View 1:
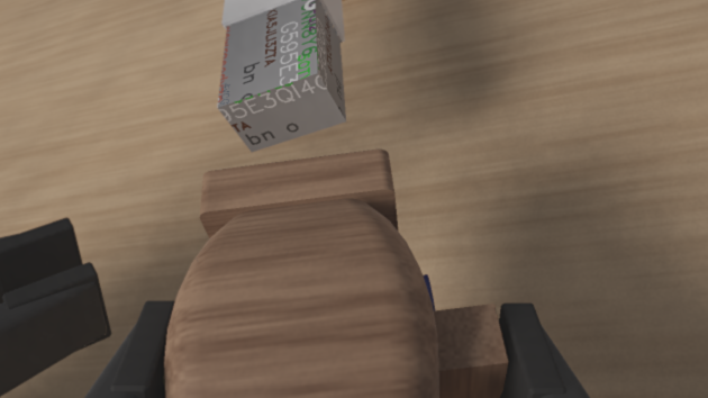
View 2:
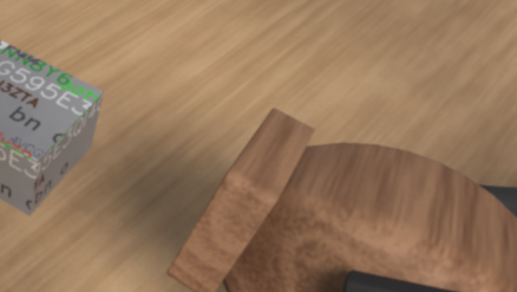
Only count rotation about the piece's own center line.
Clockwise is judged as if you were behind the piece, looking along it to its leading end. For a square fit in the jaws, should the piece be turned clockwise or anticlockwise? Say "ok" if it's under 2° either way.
clockwise
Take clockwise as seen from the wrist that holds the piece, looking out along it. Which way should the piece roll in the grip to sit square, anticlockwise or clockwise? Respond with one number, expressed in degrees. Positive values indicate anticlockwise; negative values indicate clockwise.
-7
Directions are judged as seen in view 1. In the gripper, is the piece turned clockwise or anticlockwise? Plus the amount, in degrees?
anticlockwise, 7°
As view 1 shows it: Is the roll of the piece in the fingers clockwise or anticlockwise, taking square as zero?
anticlockwise
